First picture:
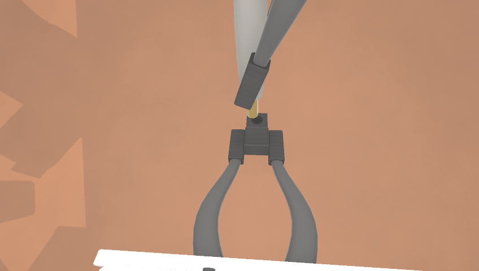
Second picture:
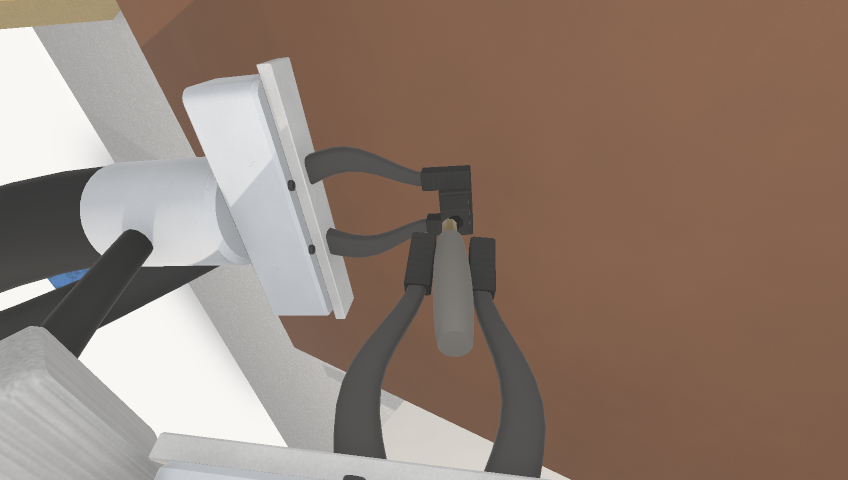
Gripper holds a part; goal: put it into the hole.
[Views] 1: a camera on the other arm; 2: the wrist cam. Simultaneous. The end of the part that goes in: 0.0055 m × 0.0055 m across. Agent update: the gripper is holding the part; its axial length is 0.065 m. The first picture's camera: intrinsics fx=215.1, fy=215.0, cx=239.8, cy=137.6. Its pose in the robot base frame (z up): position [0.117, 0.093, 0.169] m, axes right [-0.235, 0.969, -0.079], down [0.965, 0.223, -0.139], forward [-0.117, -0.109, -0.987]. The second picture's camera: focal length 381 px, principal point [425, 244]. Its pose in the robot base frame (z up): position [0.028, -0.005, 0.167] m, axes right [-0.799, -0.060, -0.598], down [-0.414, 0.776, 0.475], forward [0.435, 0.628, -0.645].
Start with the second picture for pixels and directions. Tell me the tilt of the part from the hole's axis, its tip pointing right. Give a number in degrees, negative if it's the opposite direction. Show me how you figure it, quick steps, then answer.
Tip at [449, 224]
50 mm back along its center line: [453, 306]
If it were straight, that would be at [444, 309]
The difference has a component of 8.5 px right
At about 3.43 px/mm, that's 8.5 / 3.43 = 2.5 mm
Its tail end leans asin(2.5 / 50) = 3° that way, so its tip points left
Final answer: -3

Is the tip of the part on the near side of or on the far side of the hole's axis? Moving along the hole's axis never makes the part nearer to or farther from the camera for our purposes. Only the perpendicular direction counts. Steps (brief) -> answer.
The second picture: tip at [449, 224], hole at [455, 222]
The first picture: tip at [252, 114], hole at [257, 119]
Let g be the gap along the axis, d the offset away from the second picture's camera, and s the offset to the right in the second picture
s ≈ -2.5 mm
In the second picture it looks 0.9 mm out along the axis: 0.49 g + 0.87 d + 0.01 s = 0.9
In the first picture it looks 2.5 mm out along the axis: 0.71 g - 0.07 d + 0.7 s = 2.5
Solving: g = 5.8 mm, d = -2.2 mm
Final answer: near side

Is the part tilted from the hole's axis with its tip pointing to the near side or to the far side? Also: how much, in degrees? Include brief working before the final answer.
If it were straight, the part would be seen about 30° from end-on
It's seen about 28° from end-on
Its tail end leans 30 - 28 = 2° to the near side, so its tip points to the far side
Final answer: far side, 2°

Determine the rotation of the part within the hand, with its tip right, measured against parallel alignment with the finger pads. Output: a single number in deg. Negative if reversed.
-4
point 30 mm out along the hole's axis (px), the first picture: [258, 72]
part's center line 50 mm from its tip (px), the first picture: [250, 8]
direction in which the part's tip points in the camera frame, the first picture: [0.06, 0.69, 0.73]
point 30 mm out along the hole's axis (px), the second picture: [454, 264]
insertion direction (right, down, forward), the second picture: [0.08, -0.54, 0.84]
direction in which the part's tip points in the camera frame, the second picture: [0.03, -0.52, 0.85]
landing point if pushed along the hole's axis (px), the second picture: [449, 217]
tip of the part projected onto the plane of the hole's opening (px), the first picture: [252, 122]
